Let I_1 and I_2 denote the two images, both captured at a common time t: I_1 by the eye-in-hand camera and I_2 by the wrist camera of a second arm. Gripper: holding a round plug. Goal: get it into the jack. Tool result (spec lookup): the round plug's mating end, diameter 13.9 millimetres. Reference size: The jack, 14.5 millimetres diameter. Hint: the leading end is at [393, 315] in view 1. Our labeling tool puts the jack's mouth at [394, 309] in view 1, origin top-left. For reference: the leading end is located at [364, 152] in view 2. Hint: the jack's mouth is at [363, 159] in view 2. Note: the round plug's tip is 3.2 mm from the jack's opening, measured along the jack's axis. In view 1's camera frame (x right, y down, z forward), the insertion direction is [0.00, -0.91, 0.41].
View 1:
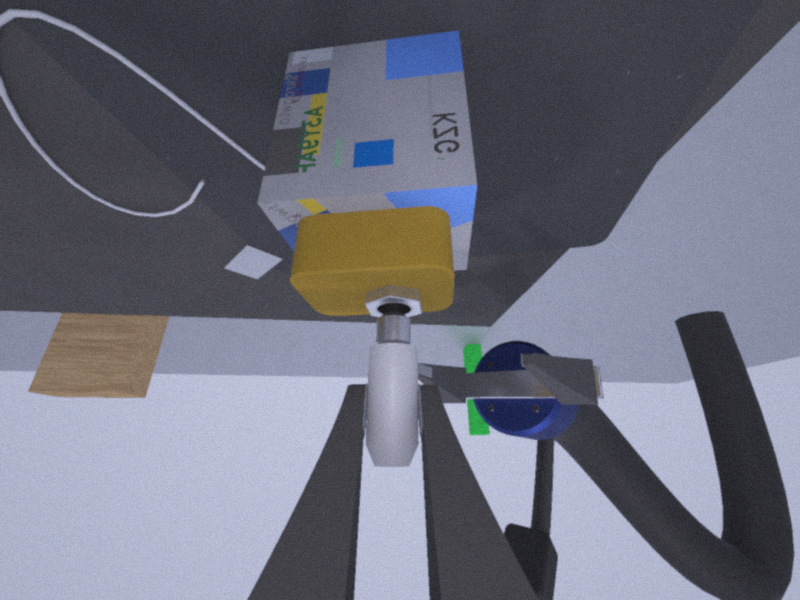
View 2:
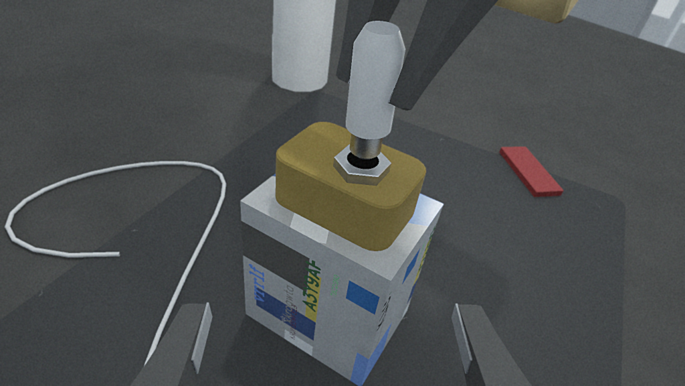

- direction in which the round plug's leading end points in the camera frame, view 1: [0.00, -0.93, 0.37]
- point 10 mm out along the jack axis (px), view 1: [394, 331]

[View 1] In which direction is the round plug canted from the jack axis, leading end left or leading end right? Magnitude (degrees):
0 degrees

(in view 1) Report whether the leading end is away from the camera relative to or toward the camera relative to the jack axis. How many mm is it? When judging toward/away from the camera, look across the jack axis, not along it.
toward, 1 mm
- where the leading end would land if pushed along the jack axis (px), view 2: [363, 158]
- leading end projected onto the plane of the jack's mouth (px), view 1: [393, 308]
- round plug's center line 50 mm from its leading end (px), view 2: [379, 43]

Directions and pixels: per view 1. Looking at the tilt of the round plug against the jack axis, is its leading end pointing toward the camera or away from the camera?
toward

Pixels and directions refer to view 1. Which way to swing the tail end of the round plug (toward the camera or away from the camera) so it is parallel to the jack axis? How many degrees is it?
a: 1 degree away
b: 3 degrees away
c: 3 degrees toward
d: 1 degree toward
c
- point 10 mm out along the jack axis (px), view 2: [366, 140]
